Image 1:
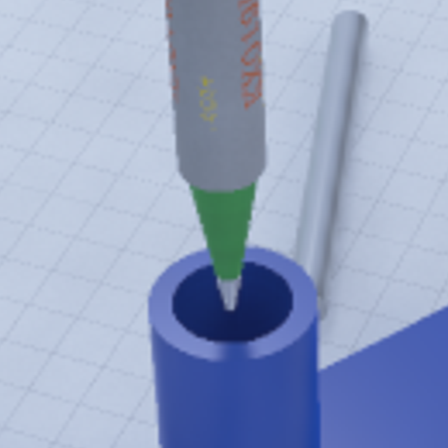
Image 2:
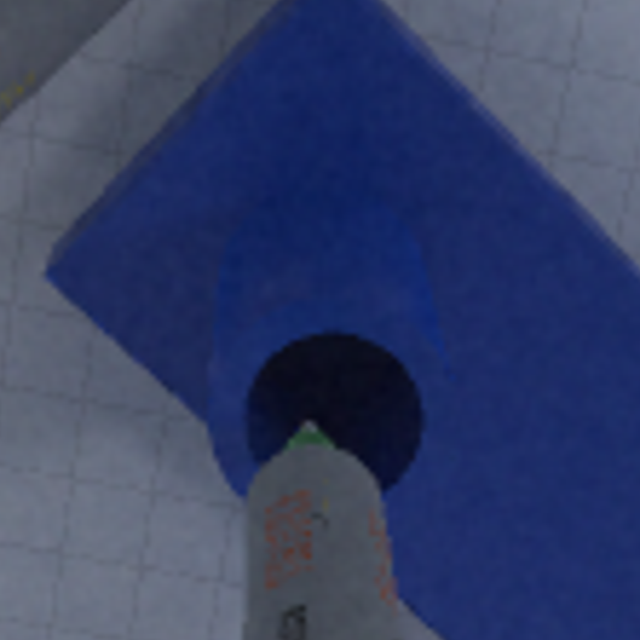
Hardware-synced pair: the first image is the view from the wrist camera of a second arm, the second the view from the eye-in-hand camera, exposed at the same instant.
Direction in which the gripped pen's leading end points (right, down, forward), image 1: [0.05, 0.74, 0.67]
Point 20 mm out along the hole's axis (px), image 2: (340, 503)
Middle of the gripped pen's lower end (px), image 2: (308, 427)
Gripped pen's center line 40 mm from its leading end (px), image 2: (321, 610)
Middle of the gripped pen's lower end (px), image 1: (230, 307)
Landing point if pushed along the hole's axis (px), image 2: (308, 424)
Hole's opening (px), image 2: (333, 421)
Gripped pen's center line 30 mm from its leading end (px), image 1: (217, 91)
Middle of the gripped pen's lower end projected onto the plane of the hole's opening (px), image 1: (230, 313)
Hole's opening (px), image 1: (232, 301)
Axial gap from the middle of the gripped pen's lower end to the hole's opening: 0.9 mm

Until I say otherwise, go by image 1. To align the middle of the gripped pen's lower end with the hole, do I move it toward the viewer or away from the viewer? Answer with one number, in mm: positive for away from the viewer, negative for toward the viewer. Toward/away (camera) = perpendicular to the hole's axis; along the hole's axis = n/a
1.9

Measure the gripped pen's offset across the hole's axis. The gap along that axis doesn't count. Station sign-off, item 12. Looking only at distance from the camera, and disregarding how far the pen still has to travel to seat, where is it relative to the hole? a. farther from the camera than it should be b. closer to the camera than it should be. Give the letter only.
b

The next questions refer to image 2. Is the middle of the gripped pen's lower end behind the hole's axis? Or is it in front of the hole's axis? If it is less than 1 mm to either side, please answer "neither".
neither
